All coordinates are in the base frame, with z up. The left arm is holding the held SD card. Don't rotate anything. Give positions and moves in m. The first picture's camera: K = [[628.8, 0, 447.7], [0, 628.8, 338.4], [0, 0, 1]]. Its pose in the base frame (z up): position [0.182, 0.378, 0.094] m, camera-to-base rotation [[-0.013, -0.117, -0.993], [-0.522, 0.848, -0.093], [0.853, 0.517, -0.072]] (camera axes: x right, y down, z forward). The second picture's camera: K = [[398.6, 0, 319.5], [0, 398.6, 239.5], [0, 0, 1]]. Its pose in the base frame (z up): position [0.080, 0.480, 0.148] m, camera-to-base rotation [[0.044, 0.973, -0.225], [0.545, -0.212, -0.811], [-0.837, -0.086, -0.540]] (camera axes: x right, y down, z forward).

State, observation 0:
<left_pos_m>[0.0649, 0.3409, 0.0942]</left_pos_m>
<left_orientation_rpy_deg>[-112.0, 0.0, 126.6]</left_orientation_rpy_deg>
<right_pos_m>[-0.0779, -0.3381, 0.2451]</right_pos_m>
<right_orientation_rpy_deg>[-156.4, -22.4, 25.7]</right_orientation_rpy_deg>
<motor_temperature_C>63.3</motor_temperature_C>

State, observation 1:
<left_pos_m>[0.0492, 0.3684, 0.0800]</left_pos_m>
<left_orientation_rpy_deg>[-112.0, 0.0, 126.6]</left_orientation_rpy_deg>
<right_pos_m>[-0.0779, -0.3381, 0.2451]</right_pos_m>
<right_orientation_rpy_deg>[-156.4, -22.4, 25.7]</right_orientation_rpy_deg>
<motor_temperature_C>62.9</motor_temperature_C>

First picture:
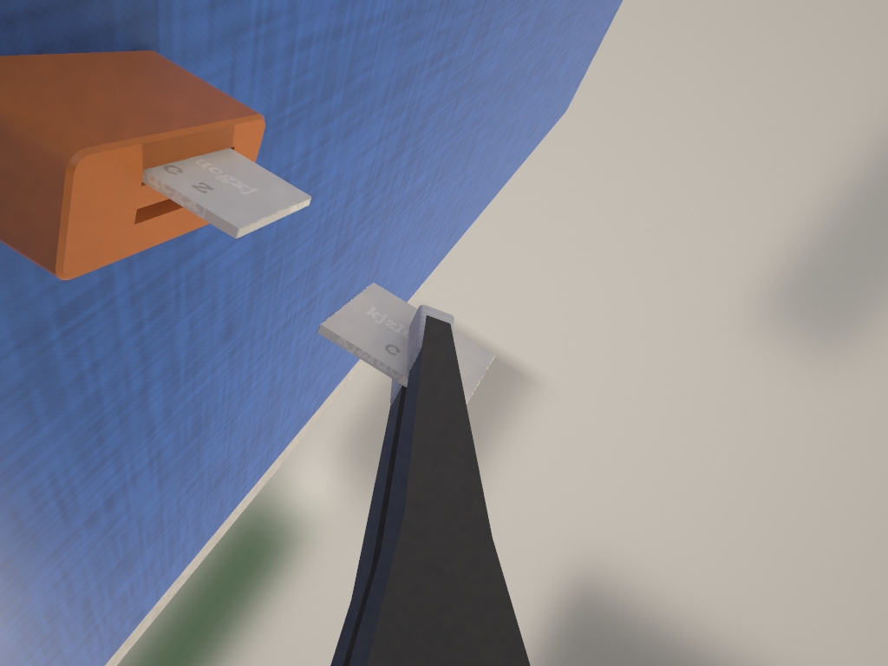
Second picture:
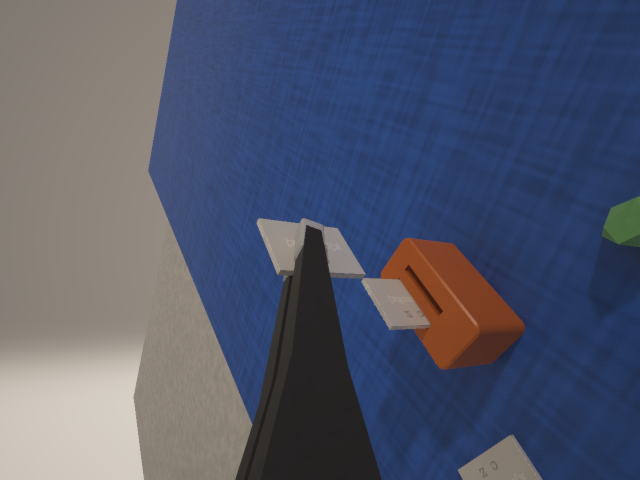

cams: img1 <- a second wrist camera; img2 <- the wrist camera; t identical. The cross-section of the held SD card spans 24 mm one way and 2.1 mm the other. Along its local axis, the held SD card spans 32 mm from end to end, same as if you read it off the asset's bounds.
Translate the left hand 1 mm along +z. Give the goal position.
[0.0492, 0.3684, 0.0810]
